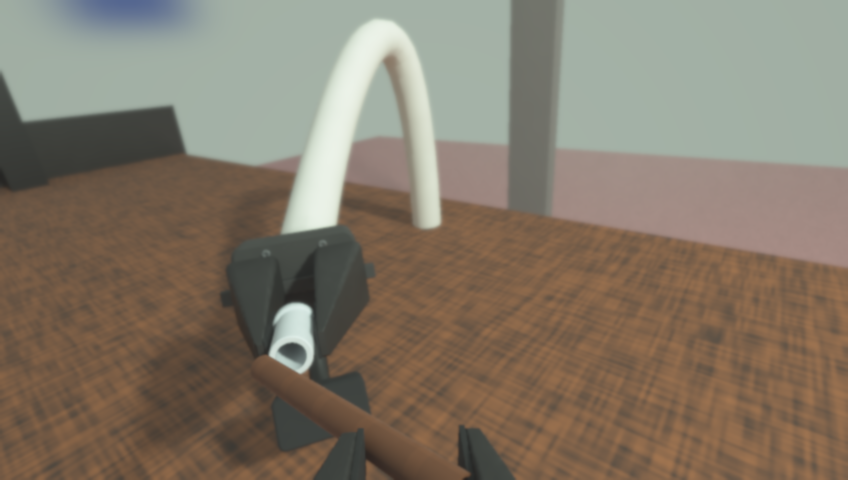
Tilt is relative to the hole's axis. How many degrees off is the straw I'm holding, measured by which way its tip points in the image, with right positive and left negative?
-29°
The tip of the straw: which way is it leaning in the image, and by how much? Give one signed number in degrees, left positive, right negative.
29°
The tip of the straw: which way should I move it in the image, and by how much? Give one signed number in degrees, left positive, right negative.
-29°
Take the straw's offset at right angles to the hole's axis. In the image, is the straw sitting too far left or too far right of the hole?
Left
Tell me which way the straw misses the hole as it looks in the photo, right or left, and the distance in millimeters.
Left, 8.4 millimeters
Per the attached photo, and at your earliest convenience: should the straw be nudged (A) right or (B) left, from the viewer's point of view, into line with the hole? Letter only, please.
A
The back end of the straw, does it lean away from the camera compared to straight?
No
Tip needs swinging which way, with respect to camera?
Toward the camera.
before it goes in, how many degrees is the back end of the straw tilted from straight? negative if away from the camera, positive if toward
+10°
